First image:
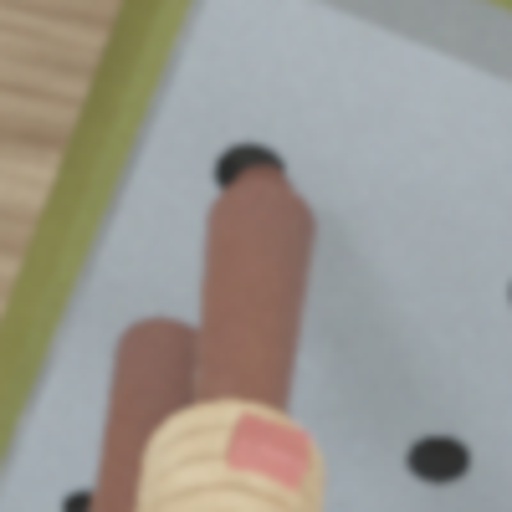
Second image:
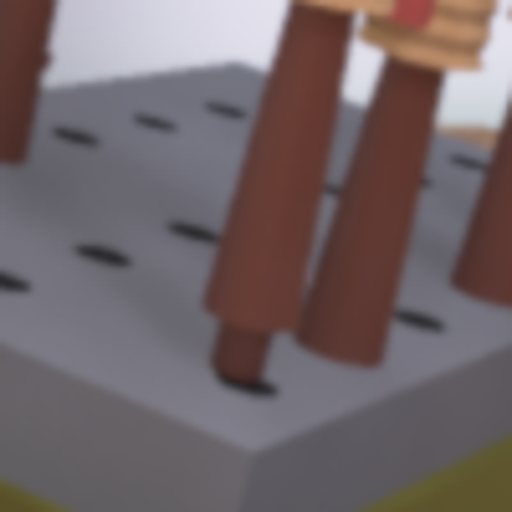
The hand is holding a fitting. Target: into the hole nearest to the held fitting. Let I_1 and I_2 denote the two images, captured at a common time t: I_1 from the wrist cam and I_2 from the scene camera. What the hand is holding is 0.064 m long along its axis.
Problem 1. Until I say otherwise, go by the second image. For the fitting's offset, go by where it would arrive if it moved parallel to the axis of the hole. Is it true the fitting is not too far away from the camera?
No
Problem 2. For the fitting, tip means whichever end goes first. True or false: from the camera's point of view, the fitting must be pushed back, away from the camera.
False
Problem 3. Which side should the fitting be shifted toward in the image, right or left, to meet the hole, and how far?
Right, 1.3 mm
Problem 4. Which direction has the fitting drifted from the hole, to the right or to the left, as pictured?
It has drifted to the left.
